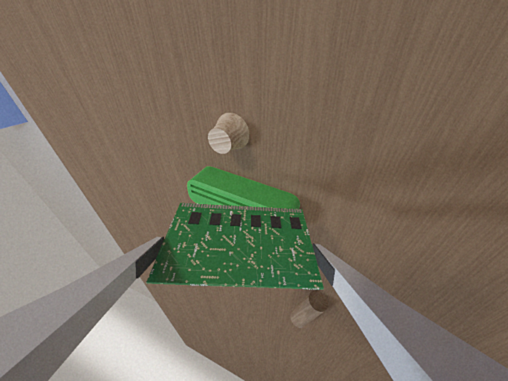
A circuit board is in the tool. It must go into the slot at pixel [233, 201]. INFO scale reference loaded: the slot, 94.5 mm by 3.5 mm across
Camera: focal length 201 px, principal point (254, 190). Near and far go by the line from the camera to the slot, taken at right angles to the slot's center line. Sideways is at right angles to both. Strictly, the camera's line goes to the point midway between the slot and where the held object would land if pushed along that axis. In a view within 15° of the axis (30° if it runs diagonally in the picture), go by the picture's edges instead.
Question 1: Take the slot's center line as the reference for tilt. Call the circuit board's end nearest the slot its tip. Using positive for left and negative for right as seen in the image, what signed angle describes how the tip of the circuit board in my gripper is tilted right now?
21°

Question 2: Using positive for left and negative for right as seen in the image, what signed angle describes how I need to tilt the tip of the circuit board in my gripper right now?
-21°

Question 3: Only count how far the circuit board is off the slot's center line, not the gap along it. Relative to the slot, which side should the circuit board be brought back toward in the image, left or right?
Left

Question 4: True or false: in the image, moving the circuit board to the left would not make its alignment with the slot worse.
True

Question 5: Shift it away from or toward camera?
Away
